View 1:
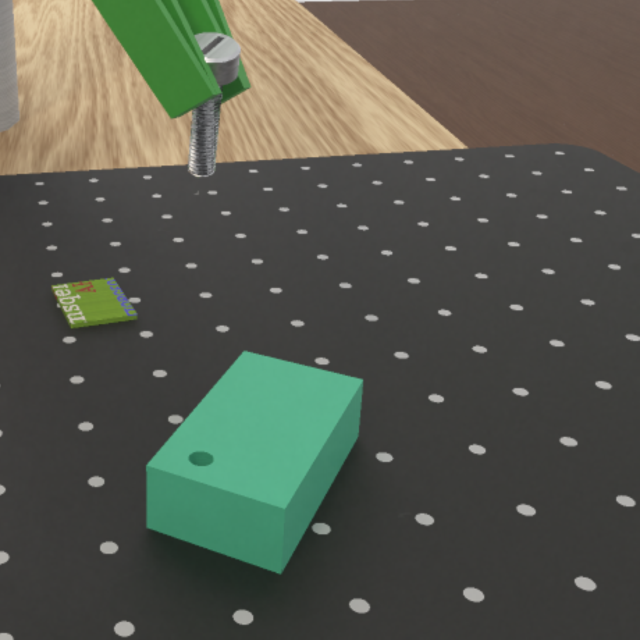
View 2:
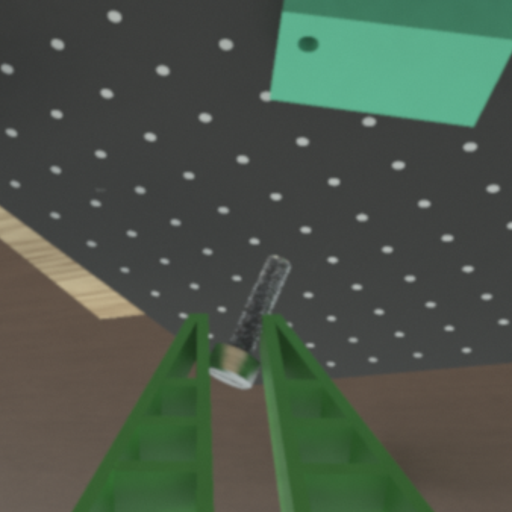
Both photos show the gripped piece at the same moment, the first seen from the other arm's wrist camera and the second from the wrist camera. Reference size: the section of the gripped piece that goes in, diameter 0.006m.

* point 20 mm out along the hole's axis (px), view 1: [202, 388]
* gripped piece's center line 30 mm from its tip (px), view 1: [211, 49]
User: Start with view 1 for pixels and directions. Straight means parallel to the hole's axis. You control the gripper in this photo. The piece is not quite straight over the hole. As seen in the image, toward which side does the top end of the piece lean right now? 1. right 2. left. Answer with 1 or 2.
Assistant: 1
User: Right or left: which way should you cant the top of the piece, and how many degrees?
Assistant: Left, 3 degrees
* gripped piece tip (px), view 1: [201, 169]
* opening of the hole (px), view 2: [308, 44]
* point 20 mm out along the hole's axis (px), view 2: [301, 95]
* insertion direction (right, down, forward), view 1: [0.02, 0.93, 0.37]
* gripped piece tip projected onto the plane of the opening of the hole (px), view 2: [309, 40]
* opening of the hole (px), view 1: [201, 458]
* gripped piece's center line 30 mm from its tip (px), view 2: [228, 374]
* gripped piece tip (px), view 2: [279, 261]
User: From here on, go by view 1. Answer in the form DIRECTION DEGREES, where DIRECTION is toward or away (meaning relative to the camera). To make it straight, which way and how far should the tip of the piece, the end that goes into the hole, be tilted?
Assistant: toward 18
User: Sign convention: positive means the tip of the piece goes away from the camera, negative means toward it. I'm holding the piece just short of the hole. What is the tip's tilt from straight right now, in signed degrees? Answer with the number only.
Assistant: 18
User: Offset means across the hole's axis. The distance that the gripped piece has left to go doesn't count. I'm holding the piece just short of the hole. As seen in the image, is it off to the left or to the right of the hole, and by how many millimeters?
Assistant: To the left, 1.4 mm
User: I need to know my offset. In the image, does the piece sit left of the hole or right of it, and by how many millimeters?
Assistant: Left of it, 1.4 mm
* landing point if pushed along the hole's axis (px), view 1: [195, 457]
